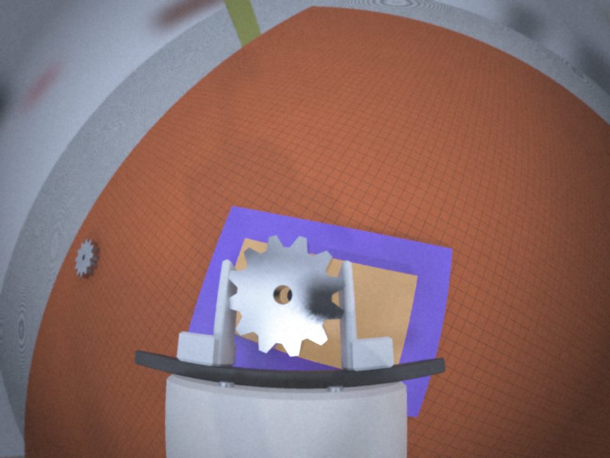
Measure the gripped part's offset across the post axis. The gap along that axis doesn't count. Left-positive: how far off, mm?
2.4 mm
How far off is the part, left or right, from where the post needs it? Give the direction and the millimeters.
2.4 mm left
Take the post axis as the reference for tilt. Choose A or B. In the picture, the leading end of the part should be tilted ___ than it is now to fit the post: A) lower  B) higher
A
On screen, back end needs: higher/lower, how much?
Higher, 5°
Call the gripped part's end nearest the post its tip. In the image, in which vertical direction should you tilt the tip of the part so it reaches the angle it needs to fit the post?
Down
